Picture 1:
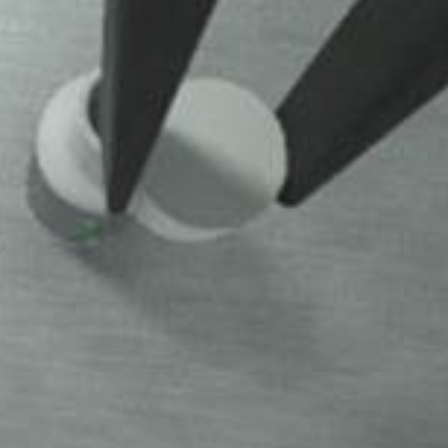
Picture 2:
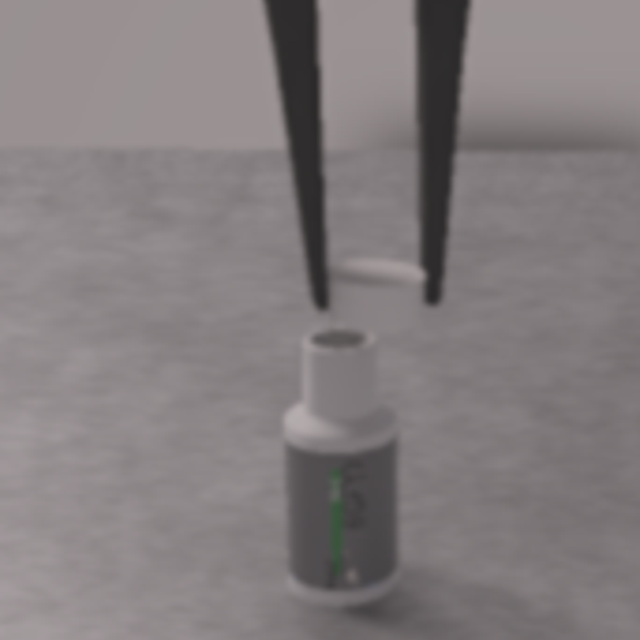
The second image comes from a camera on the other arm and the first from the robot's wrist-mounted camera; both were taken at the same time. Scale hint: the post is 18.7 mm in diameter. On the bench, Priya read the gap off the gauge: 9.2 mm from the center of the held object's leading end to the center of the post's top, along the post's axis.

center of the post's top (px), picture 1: (129, 109)
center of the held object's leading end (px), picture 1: (187, 170)
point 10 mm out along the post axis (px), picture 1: (140, 91)
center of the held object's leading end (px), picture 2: (374, 318)
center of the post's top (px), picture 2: (340, 339)
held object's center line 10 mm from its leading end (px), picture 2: (376, 279)
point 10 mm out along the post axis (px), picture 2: (339, 300)
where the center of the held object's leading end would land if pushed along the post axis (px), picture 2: (374, 355)
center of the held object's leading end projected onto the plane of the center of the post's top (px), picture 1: (174, 182)
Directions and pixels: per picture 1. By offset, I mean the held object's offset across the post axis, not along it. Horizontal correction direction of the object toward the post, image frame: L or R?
L
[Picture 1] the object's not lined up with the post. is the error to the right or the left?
to the right
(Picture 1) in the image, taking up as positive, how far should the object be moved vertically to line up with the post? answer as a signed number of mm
+13 mm
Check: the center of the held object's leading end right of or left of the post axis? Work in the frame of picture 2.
right
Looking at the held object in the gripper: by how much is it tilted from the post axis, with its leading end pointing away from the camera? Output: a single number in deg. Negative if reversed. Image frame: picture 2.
0
